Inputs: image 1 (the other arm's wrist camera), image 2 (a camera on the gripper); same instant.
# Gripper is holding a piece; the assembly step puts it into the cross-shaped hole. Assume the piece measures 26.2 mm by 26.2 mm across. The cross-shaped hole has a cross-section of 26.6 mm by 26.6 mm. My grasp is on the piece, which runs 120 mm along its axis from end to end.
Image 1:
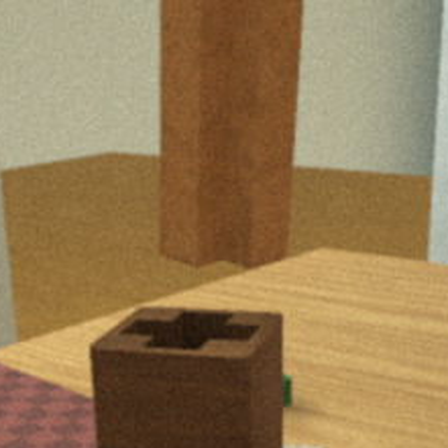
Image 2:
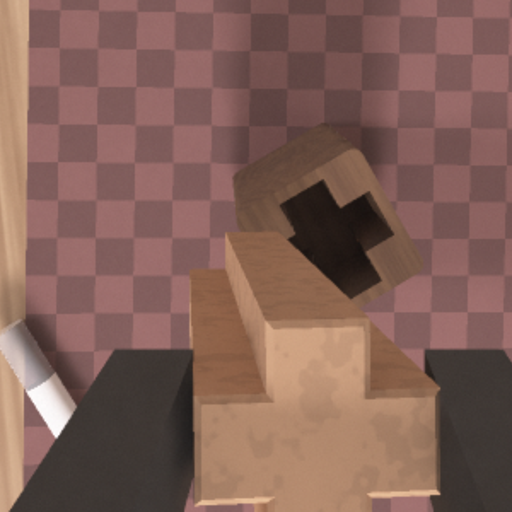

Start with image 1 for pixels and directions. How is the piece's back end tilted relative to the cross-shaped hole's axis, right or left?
right
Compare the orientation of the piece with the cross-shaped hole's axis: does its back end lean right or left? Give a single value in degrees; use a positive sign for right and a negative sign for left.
3
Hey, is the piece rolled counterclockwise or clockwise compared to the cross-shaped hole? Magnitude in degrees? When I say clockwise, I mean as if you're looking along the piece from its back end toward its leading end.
30° clockwise
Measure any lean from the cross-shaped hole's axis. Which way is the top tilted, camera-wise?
Toward the camera.
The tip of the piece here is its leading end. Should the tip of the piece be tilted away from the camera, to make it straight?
No
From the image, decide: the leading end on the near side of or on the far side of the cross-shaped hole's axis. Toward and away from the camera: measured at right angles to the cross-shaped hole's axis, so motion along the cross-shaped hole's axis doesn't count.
far side
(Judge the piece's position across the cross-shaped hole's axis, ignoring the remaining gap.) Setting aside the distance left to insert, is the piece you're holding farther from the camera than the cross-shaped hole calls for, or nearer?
Farther
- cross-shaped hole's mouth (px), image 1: [190, 329]
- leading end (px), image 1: [223, 250]
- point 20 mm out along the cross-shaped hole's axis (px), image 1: [186, 228]
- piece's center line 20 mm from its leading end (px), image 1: [226, 152]
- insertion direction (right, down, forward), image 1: [0.03, 0.91, 0.41]
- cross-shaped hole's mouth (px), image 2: [330, 243]
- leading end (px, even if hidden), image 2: [251, 294]
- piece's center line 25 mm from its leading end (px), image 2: [259, 311]
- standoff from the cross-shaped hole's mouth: 12 mm
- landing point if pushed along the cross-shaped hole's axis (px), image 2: [250, 281]
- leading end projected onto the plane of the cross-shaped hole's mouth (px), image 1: [224, 305]
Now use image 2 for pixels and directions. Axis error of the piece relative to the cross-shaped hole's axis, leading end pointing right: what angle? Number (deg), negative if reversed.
-2
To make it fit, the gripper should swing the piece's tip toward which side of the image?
Right
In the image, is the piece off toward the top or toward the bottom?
Bottom
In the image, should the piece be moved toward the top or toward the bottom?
Top
